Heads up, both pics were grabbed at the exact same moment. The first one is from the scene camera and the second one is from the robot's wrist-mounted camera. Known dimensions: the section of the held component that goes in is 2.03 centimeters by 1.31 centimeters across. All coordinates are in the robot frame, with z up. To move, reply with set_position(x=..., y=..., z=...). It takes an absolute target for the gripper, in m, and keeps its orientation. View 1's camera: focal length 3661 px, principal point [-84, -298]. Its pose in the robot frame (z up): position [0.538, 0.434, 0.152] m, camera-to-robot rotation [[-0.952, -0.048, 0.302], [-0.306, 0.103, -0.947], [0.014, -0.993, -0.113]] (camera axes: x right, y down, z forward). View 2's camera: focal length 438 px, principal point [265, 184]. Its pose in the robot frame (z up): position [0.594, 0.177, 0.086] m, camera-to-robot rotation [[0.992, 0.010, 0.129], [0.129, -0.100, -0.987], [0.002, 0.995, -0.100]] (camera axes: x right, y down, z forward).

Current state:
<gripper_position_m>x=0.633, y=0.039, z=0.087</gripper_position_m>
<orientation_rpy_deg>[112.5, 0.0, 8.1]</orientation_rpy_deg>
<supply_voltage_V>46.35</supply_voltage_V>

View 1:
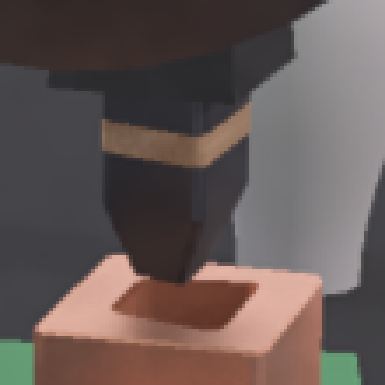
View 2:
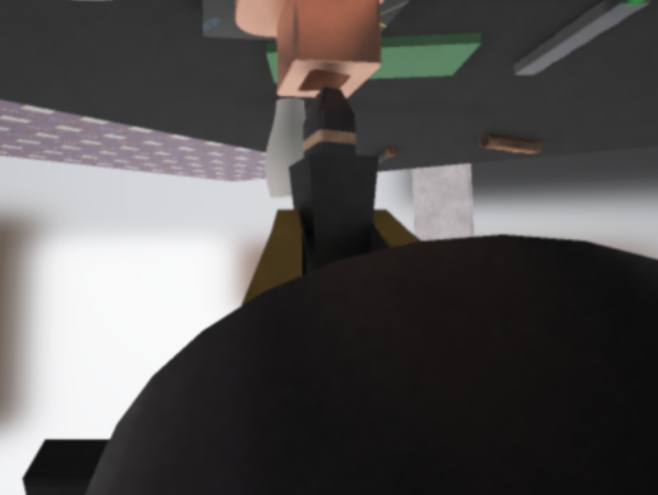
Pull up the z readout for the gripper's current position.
0.087 m
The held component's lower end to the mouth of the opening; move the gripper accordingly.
set_position(x=0.631, y=0.041, z=0.084)
